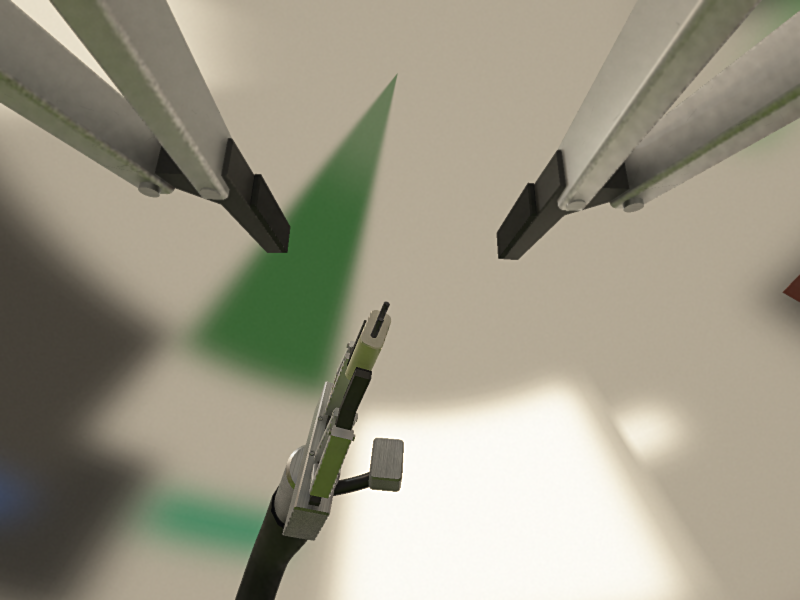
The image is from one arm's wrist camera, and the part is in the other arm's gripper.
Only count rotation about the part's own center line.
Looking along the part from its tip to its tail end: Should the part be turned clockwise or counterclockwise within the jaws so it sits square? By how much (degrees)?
counterclockwise, 9°
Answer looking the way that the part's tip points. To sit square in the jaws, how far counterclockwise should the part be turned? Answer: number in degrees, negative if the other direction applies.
-9
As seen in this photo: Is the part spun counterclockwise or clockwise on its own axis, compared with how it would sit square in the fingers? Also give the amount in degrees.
clockwise, 9°
